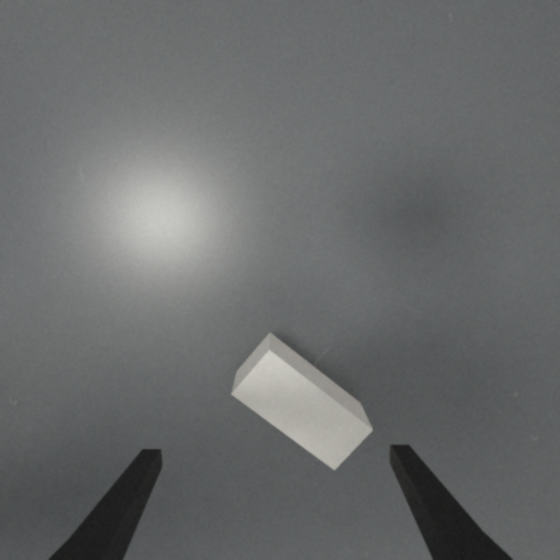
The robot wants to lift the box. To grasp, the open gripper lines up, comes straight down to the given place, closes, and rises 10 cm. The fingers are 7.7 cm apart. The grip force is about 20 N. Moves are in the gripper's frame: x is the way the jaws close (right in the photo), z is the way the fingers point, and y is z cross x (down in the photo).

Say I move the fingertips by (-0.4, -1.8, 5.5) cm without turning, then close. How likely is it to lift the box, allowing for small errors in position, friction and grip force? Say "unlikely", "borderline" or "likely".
unlikely
